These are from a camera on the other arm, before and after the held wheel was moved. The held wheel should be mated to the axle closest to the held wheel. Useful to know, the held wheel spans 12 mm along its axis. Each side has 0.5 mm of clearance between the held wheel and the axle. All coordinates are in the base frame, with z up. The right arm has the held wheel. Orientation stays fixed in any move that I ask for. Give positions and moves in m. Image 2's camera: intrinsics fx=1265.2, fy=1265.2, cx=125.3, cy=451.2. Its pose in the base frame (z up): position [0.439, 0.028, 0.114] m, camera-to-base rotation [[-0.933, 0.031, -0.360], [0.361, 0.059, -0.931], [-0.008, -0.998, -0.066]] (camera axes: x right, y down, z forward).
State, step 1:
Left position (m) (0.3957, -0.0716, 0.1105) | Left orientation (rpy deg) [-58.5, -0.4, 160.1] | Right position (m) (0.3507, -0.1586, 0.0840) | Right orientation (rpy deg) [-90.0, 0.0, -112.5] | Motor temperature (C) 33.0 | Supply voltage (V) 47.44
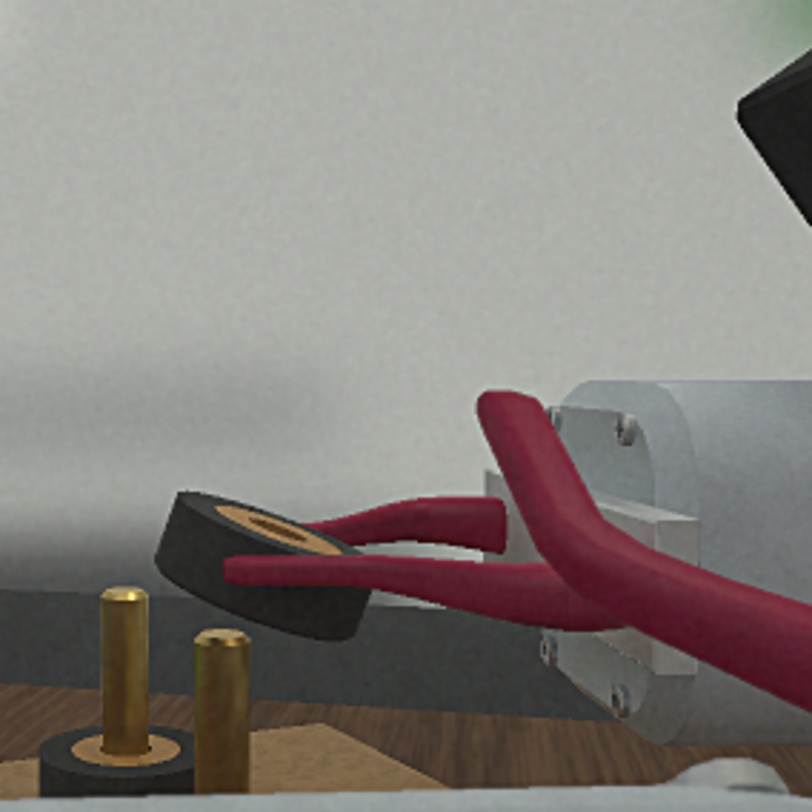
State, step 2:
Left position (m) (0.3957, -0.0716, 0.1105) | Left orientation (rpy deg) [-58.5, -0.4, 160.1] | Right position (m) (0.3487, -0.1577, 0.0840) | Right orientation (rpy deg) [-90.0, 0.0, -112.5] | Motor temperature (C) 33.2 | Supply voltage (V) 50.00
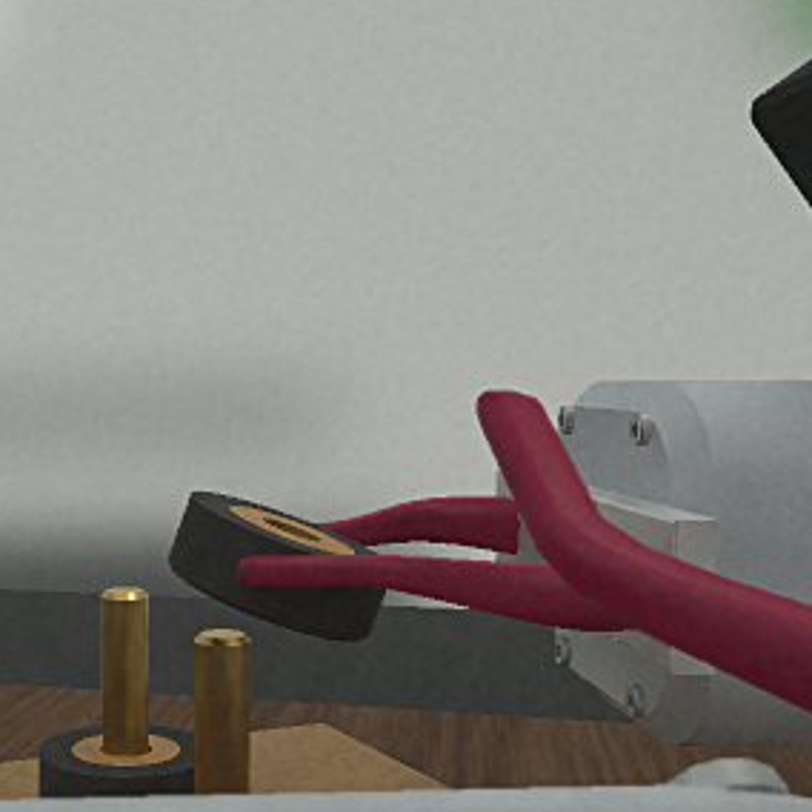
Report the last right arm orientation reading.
[-90.0, 0.0, -112.5]
